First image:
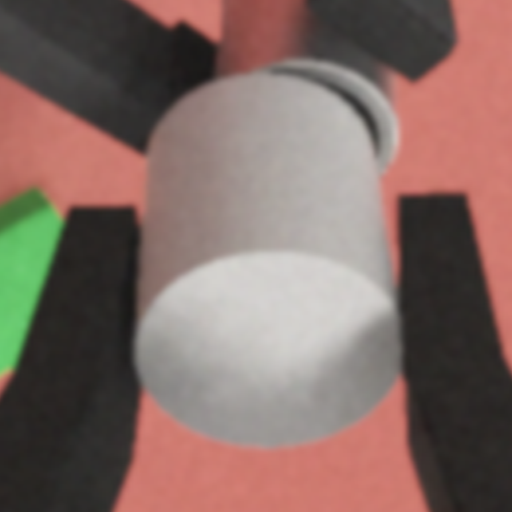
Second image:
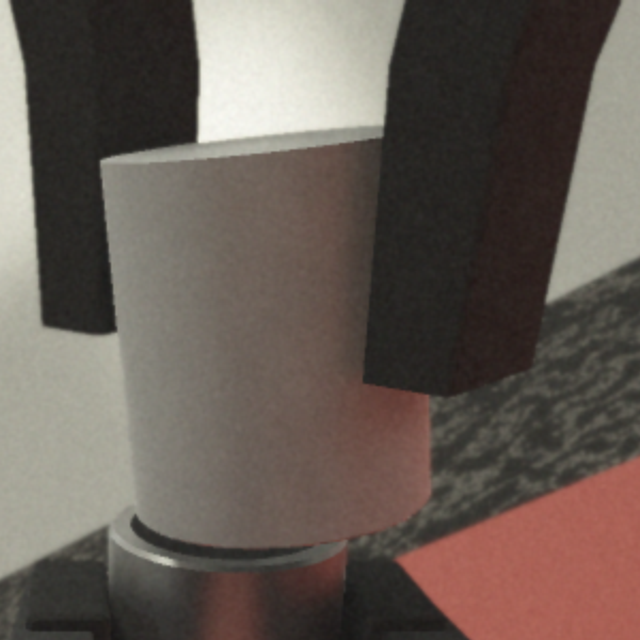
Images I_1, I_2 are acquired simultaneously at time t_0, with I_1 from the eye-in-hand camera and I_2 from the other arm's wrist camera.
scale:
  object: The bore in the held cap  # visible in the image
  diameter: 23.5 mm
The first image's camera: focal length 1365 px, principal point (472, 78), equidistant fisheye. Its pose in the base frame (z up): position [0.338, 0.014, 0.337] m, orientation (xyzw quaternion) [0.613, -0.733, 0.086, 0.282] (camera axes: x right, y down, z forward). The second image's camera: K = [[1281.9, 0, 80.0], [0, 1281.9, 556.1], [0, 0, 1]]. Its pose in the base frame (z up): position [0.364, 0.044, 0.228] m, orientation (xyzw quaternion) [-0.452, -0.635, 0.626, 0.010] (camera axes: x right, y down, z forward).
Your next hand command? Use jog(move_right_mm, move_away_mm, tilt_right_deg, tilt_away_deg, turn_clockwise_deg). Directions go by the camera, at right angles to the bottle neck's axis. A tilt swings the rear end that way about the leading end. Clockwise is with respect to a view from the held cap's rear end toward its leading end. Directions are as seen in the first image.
jog(4.7, -2.0, -5, 4, 0)
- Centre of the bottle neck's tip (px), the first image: (302, 141)
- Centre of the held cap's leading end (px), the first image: (260, 169)
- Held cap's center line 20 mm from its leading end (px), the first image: (266, 281)
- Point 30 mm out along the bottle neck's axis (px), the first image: (294, 327)
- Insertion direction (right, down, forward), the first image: [-0.07, -0.59, 0.80]
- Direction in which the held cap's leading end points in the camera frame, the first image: [-0.16, -0.53, 0.83]
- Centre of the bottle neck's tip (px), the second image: (227, 525)
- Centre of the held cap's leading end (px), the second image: (280, 498)
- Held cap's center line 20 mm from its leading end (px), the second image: (267, 280)
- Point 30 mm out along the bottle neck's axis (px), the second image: (241, 197)
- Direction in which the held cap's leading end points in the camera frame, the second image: [0.11, 0.93, 0.34]
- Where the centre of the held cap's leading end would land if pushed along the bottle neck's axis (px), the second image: (278, 533)
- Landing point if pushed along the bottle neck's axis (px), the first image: (261, 151)
